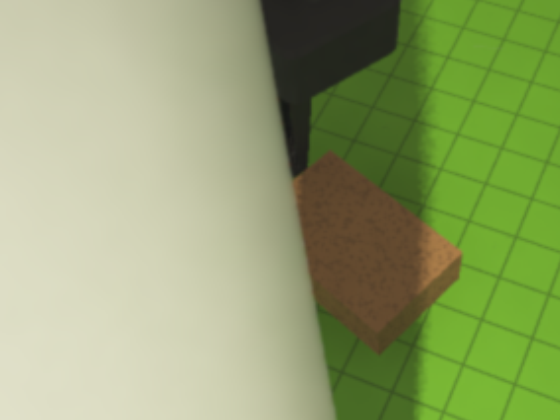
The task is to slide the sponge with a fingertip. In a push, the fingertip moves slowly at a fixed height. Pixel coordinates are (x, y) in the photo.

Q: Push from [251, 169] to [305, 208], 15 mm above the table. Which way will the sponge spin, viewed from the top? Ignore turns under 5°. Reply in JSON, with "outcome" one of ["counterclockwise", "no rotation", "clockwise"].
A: {"outcome": "no rotation"}
